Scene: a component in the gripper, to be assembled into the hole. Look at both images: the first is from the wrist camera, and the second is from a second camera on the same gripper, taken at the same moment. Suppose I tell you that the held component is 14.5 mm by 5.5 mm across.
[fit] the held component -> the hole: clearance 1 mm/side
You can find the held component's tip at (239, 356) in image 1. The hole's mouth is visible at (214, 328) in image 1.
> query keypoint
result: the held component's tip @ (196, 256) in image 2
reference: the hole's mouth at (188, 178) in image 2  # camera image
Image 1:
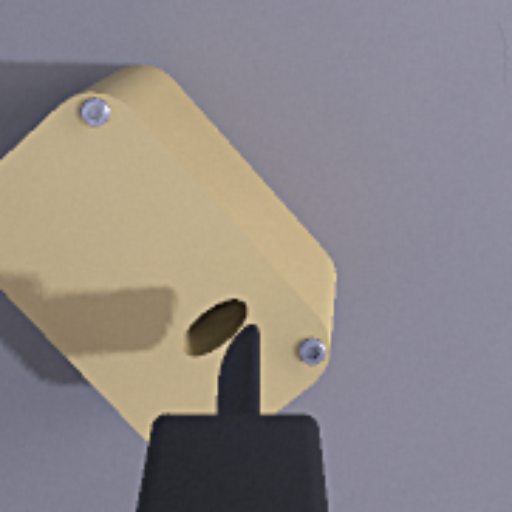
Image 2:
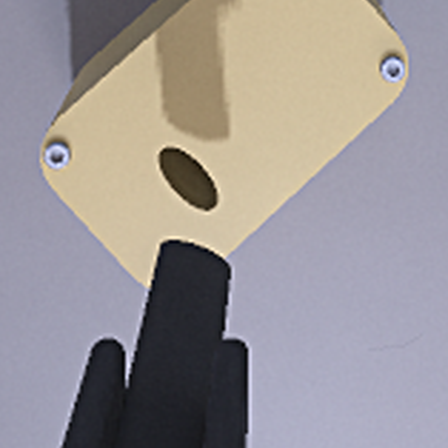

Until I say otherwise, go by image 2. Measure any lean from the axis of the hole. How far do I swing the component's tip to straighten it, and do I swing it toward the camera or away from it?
6°, away from the camera
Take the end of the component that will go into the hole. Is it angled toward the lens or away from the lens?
Toward the lens
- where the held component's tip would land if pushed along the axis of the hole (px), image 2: (199, 213)
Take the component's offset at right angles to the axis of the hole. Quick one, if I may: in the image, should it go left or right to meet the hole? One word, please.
left
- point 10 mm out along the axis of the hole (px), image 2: (186, 197)
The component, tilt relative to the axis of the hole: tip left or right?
right
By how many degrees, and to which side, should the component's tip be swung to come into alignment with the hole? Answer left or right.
2 degrees, left
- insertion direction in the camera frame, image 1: [0.08, -0.28, 0.96]
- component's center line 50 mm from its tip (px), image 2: (163, 441)
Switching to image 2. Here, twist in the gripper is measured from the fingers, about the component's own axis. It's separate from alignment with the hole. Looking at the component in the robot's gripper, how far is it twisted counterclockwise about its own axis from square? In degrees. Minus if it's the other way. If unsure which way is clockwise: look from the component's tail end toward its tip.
-22
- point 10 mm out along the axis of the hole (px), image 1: (207, 346)
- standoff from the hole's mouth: 0.0205 m
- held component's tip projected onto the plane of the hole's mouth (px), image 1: (250, 317)
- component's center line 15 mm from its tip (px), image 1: (237, 395)
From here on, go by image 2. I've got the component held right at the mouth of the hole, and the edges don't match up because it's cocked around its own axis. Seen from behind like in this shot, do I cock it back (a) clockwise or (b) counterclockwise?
a
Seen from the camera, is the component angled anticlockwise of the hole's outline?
Yes
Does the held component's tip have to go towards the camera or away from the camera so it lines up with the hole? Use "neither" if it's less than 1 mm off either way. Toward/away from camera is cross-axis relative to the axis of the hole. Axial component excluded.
towards
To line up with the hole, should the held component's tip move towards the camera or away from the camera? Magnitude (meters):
towards, 0.0070 m
